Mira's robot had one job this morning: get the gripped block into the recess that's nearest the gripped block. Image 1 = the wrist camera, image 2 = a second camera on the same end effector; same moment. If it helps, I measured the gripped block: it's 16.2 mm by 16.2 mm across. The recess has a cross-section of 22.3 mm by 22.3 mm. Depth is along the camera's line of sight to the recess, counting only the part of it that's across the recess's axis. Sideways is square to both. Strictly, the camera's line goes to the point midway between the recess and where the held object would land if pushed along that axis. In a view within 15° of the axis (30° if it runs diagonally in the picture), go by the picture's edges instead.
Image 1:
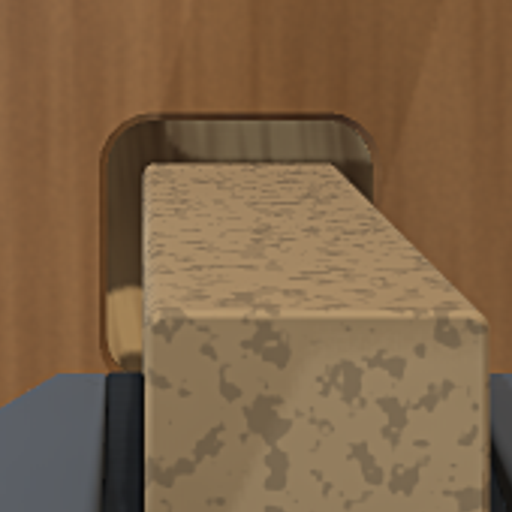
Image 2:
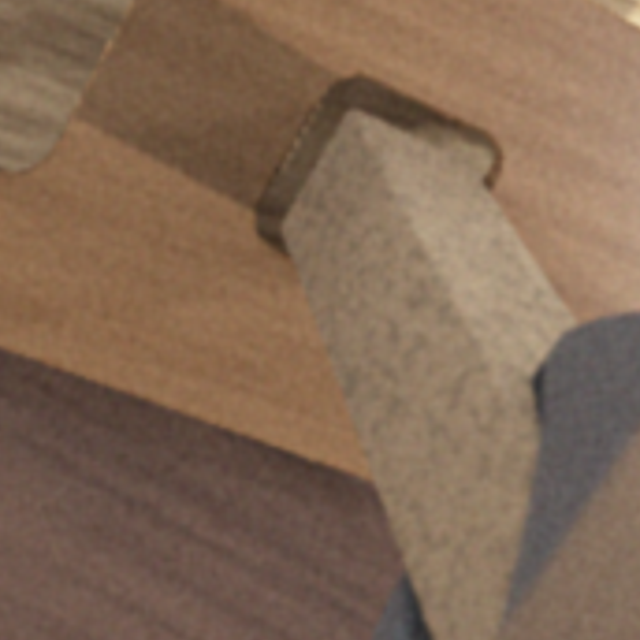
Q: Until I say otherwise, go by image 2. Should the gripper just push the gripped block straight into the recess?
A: Yes. It's lined up and straight, so guide it straight in.
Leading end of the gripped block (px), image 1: (240, 260)
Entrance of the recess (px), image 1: (240, 253)
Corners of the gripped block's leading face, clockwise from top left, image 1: (143, 163), (338, 163), (337, 357), (143, 357)
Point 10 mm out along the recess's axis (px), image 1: (245, 271)
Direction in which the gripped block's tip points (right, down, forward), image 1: [0.00, -0.03, 1.00]
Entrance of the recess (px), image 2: (377, 193)
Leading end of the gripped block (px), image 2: (376, 196)
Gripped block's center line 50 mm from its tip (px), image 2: (509, 455)
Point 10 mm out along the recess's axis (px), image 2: (398, 233)
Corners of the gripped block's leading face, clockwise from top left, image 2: (350, 105), (473, 163), (400, 281), (277, 229)
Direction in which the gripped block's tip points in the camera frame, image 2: [-0.24, -0.43, 0.87]
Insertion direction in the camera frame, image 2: [-0.23, -0.42, 0.88]
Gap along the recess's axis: 1.1 mm
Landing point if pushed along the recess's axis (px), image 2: (374, 192)
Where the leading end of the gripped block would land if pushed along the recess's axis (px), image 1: (240, 259)
